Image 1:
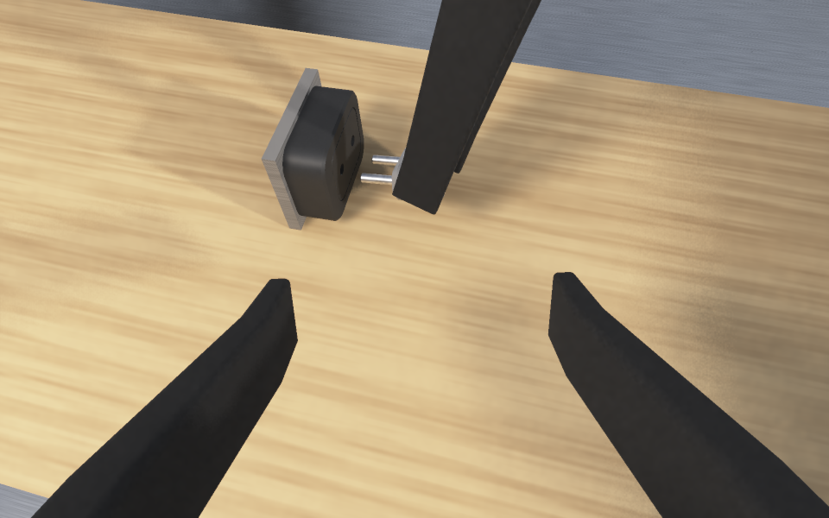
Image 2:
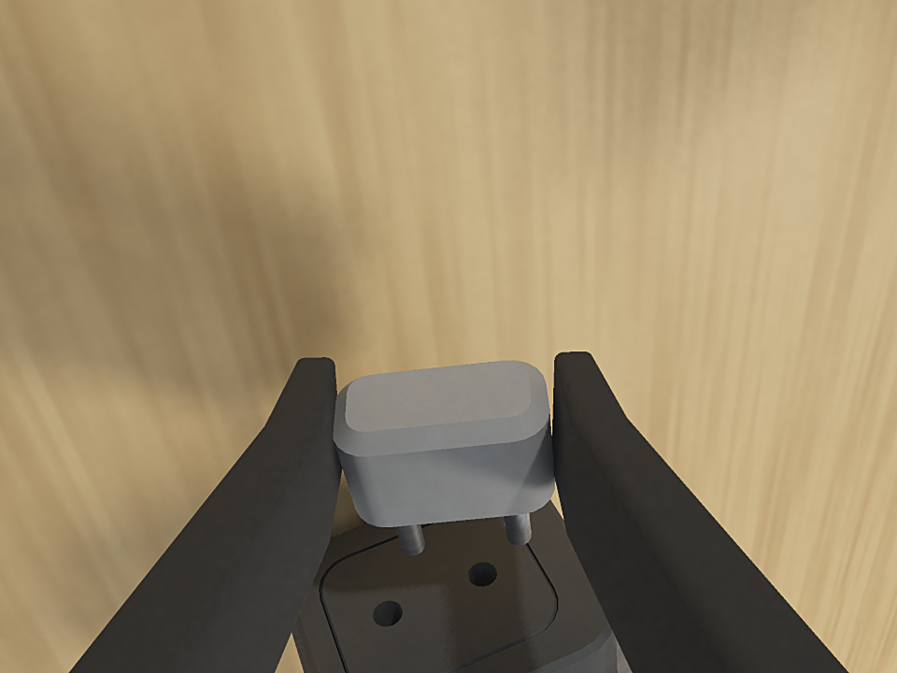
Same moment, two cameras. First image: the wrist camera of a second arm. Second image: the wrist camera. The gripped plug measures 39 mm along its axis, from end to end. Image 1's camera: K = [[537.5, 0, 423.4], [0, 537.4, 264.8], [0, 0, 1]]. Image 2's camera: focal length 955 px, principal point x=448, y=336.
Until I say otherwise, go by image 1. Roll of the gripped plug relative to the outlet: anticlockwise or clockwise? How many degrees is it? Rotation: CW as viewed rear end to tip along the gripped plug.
clockwise, 21°

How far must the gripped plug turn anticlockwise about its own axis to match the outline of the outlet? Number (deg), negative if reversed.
21

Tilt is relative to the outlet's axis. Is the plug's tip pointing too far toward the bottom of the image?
Yes

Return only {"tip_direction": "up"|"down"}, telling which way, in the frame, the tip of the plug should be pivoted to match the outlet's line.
{"tip_direction": "up"}

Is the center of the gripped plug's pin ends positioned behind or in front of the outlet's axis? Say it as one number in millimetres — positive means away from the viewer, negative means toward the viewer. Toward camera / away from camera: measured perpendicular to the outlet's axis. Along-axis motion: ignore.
-5.5

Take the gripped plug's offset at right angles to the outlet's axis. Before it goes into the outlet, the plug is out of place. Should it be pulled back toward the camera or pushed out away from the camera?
Pushed out

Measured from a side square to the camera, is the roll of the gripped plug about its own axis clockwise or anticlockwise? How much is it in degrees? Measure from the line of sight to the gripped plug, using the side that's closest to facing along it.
anticlockwise, 28°

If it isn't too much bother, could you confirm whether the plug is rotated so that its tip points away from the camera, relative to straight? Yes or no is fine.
Yes

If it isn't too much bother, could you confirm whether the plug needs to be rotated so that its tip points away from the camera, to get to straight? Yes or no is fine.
No
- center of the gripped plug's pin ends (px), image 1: x=367, y=168
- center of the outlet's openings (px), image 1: x=347, y=154
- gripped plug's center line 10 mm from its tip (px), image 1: x=387, y=169
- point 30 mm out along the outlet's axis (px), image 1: x=407, y=163
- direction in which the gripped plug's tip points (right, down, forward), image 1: [-0.98, -0.11, 0.17]
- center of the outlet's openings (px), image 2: x=435, y=593
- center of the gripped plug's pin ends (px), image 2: x=466, y=541
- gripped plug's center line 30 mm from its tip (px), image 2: x=444, y=433
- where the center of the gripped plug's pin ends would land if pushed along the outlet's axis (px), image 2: x=473, y=582
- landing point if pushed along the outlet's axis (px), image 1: x=343, y=164
